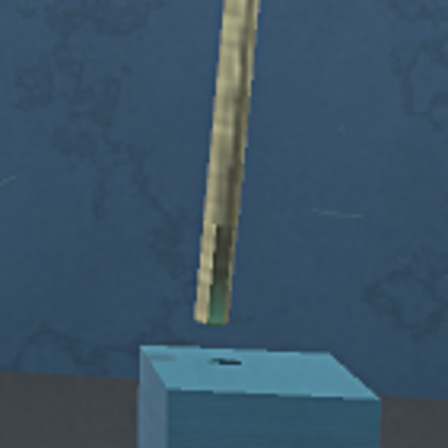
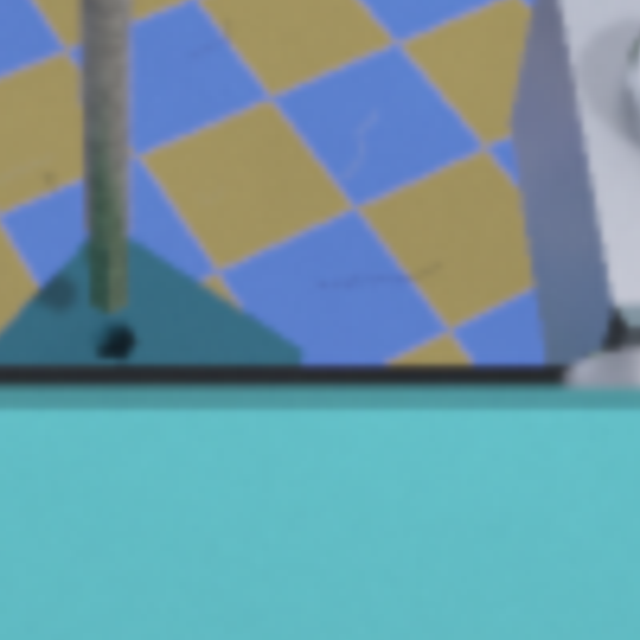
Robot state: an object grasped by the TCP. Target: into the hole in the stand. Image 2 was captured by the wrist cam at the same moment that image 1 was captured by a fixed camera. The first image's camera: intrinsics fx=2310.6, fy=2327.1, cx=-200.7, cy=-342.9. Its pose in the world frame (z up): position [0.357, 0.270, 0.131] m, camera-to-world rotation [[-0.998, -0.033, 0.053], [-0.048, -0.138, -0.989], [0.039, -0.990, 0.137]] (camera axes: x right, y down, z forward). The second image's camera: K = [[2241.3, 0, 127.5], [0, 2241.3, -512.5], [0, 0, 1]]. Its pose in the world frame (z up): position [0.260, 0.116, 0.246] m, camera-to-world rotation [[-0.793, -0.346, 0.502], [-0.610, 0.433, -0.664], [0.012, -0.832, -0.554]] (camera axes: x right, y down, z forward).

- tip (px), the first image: [211, 322]
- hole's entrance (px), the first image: [223, 361]
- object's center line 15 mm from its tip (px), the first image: [225, 171]
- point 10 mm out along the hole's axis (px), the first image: [225, 258]
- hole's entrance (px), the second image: [114, 340]
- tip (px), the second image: [108, 296]
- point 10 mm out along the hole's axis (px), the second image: [115, 257]
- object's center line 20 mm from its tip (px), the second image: [106, 149]
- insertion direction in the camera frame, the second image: [-0.01, 0.83, 0.55]
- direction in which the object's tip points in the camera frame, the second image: [0.00, 0.76, 0.65]
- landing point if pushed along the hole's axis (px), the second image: [108, 325]
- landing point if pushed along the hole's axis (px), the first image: [210, 359]
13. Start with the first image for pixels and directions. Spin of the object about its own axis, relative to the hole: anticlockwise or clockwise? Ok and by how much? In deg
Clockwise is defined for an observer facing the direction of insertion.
Hard to tell from this view: probably between 50 degrees clockwise and 14 degrees clockwise. A closer look or another angle would help.
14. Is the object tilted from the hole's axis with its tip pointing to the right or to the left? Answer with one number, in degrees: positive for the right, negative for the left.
-5
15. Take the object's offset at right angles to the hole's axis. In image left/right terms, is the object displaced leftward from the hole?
Yes
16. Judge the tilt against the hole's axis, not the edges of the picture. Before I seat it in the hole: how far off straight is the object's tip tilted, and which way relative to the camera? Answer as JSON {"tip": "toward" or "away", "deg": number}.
{"tip": "away", "deg": 6}
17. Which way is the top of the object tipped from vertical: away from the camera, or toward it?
toward
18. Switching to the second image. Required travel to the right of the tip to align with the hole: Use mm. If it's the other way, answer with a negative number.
0.5
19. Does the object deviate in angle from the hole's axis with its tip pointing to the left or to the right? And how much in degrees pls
1 degree right
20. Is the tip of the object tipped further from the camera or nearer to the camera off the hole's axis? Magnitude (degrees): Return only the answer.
7 degrees further
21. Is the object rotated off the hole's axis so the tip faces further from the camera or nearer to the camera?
further
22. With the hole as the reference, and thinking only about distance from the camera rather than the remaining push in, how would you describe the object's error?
Further from the camera than the target
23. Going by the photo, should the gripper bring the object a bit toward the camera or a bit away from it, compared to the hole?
A bit toward the camera, 1.4 mm.
